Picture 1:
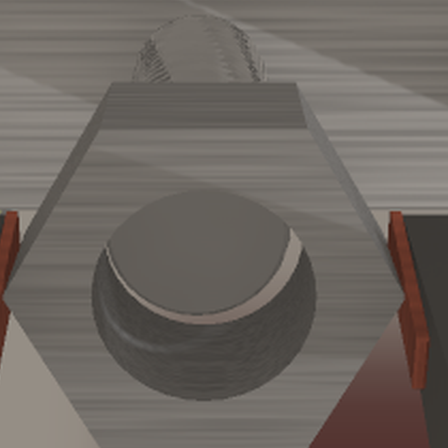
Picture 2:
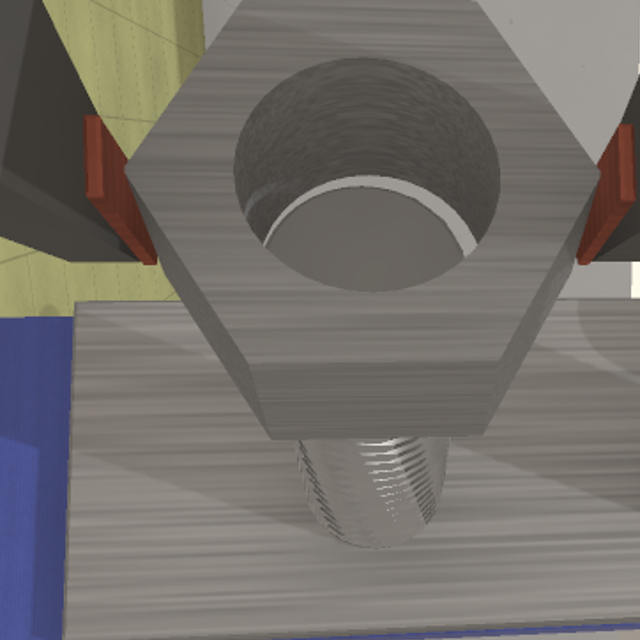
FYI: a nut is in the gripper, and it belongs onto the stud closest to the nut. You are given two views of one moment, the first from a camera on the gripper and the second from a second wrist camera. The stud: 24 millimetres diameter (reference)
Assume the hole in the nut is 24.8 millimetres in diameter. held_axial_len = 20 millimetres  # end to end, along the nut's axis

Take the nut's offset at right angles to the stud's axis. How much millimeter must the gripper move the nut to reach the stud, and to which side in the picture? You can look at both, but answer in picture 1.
0.9 mm to the left
